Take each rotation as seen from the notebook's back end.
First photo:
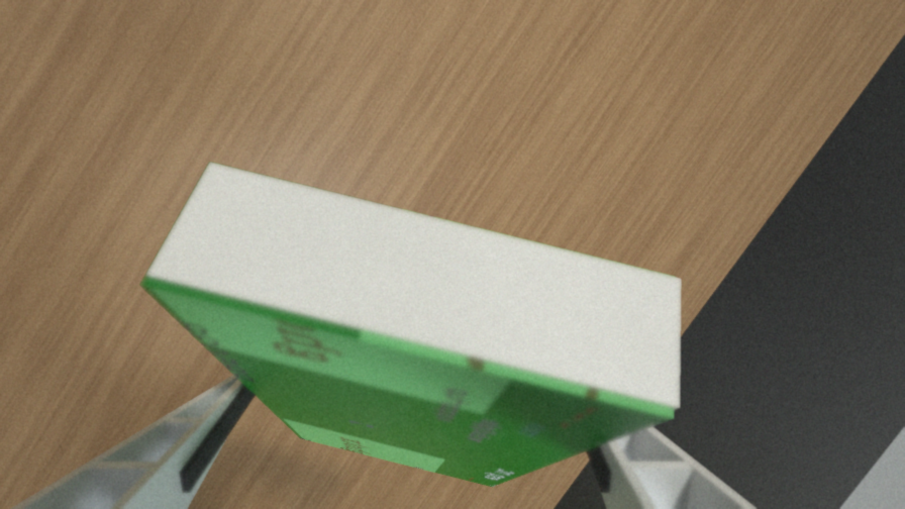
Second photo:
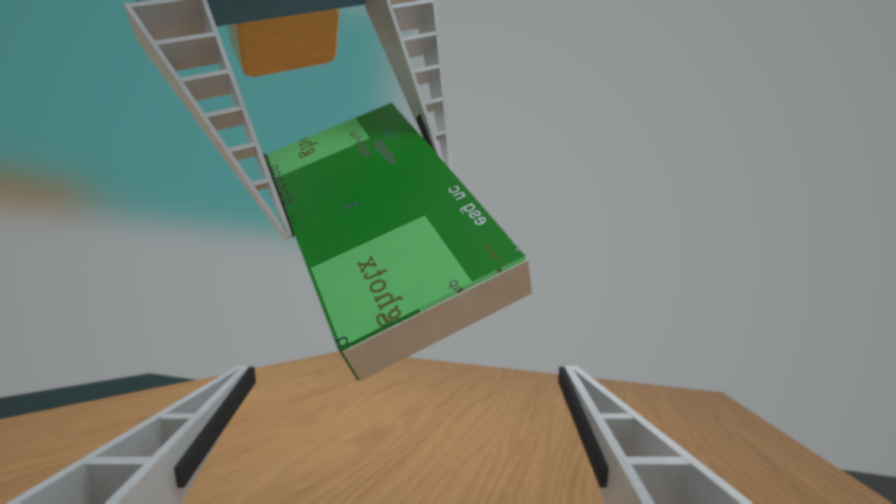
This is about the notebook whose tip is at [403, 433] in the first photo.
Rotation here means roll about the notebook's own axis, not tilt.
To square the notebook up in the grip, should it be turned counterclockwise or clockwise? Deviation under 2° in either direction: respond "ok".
counterclockwise
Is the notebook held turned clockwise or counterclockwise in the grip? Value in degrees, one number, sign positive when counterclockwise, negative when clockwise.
-12.6
